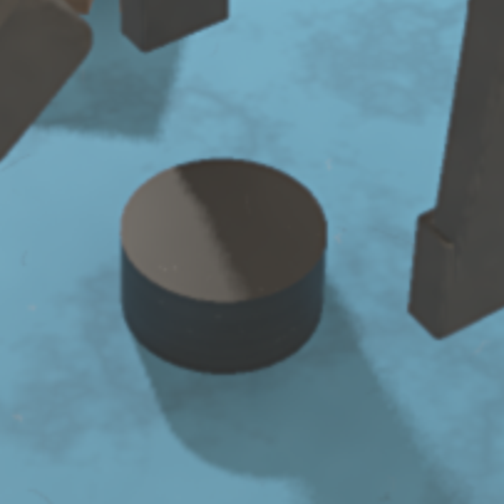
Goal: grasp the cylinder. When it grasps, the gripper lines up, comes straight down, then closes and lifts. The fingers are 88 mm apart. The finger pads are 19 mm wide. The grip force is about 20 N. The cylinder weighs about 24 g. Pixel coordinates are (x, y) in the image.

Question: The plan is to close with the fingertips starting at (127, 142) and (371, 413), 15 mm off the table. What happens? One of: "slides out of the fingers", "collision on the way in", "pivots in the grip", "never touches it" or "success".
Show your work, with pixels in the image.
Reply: Way in: clear.
The fingers overlap it by 6 mm from their tips.
Width at the pads: 40 mm
Once gripped, the pads press on it head-on.
Weight: about 24 g
Center of mass: (222, 264), 0 mm horizontally from the middle of where it's gripped
The pads can hold that.
Answer: success
